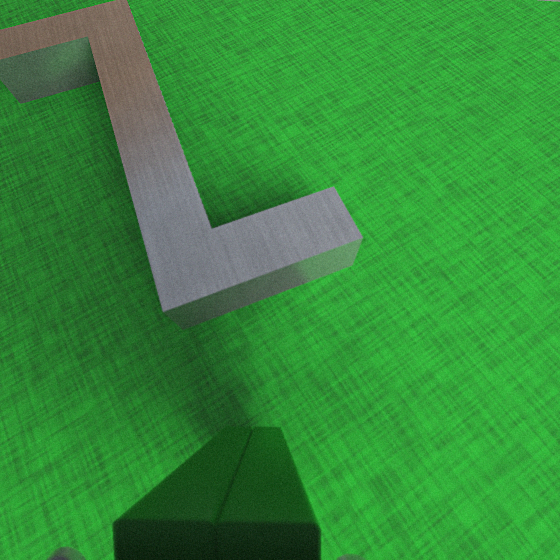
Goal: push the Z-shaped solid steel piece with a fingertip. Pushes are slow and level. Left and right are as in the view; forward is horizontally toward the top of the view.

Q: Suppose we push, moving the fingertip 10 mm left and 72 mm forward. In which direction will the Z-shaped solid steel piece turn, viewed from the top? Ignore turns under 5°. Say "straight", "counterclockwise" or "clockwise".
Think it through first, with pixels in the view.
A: The push goes from (253, 450) to (231, 221).
In the view, it goes mostly up.
The center of mass is at (149, 138). Projected to the push's height, it's at (153, 145).
The push's line passes right of the center of mass.
Pushing up, right of the center of mass, turns it counterclockwise.
Answer: counterclockwise

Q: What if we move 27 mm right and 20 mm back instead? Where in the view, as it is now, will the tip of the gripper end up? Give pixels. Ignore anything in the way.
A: (364, 544)

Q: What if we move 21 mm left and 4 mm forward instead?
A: (176, 434)
